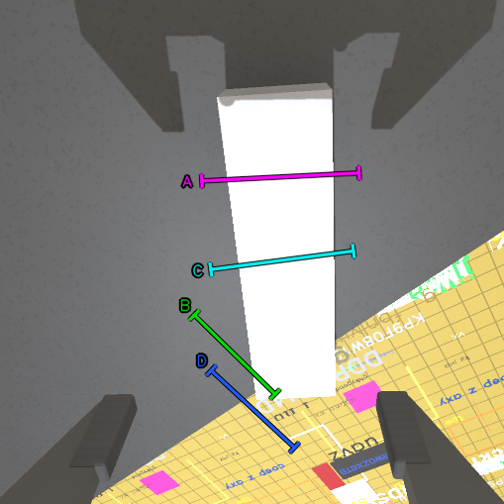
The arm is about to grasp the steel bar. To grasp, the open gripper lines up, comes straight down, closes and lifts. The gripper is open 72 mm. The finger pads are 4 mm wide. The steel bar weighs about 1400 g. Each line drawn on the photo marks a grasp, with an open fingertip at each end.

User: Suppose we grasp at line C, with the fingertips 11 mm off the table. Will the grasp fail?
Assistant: No
